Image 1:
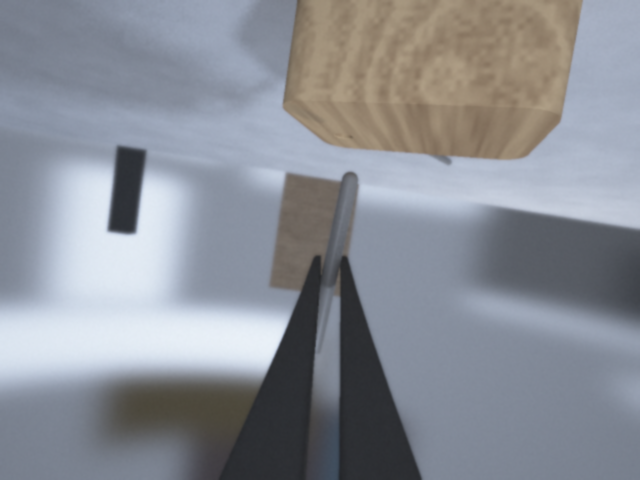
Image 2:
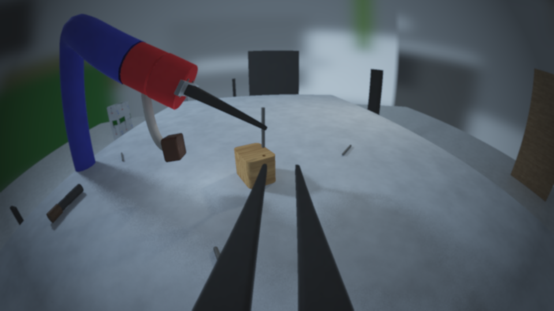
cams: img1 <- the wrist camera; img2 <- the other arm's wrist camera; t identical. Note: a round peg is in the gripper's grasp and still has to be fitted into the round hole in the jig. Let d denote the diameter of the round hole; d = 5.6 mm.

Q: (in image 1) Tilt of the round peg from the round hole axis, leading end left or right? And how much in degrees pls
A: Right, 3.5°
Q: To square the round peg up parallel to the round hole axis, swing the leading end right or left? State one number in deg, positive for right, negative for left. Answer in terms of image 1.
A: -3.5
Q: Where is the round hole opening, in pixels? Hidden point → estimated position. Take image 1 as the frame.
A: (343, 136)
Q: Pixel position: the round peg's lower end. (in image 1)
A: (351, 171)
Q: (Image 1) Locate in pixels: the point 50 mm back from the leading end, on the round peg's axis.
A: (318, 324)
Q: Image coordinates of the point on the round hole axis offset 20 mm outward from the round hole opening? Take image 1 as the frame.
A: (333, 199)
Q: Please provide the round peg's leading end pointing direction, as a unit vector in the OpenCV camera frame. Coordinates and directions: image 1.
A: [0.21, -0.98, -0.07]
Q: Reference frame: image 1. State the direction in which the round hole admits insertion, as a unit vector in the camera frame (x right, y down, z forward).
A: [0.15, -0.99, -0.05]
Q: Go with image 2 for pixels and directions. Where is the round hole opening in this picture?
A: (264, 155)
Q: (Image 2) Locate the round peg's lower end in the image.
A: (263, 147)
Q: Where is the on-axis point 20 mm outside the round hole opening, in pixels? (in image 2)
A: (263, 142)
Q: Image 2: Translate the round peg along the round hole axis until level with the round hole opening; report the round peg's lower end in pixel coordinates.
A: (263, 154)
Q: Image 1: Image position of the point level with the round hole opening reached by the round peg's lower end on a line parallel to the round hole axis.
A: (356, 138)
